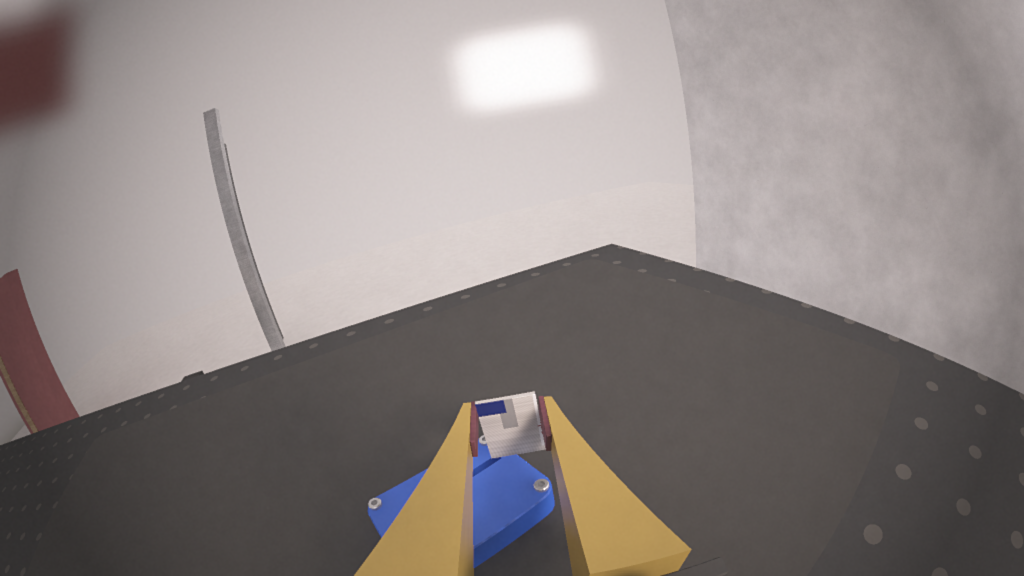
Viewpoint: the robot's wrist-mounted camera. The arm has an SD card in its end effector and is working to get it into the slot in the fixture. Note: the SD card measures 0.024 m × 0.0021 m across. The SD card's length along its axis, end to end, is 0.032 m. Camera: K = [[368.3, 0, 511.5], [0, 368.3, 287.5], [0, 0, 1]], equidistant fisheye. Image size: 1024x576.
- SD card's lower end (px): (518, 452)
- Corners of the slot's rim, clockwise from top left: (453, 481), (497, 453), (502, 458), (457, 486)
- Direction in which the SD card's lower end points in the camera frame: [0.18, 0.92, 0.35]
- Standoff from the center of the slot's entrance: 12.2 mm
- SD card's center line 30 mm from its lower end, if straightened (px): (506, 401)
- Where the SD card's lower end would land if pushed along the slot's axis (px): (522, 469)
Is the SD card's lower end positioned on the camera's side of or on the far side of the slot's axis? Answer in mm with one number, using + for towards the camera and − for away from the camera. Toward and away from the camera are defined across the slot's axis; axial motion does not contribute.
7.8
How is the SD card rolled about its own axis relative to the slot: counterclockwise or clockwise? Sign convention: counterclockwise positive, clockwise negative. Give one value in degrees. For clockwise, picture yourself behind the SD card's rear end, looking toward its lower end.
-35
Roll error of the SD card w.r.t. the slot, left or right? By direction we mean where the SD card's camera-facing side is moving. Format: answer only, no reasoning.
Left
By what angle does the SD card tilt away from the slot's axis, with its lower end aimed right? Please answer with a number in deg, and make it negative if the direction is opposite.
0
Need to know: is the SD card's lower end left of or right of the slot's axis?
Right
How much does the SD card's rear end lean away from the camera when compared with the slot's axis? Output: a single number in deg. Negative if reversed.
0
